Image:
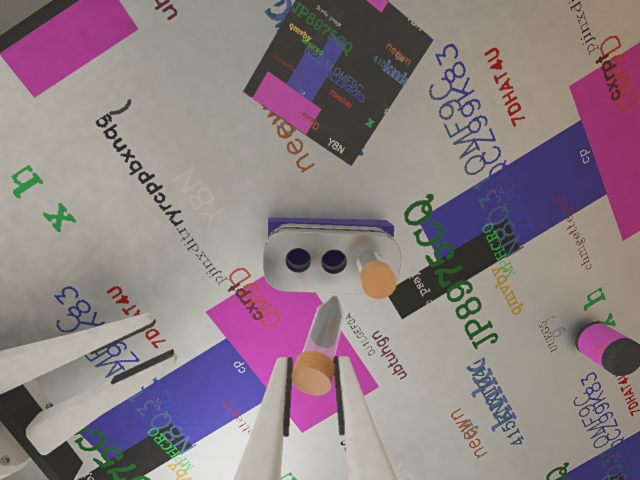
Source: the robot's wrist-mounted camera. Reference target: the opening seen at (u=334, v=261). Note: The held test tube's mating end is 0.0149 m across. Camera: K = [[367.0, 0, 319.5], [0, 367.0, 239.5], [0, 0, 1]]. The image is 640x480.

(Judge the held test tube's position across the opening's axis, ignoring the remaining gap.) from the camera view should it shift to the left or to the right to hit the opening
to the right
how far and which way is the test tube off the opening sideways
3 mm left
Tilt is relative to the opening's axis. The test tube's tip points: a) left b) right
b
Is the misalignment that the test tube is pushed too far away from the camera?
Yes
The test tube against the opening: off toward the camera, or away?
away
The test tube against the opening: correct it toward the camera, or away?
toward the camera
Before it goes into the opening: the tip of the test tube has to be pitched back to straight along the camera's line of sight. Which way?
Away from the lens
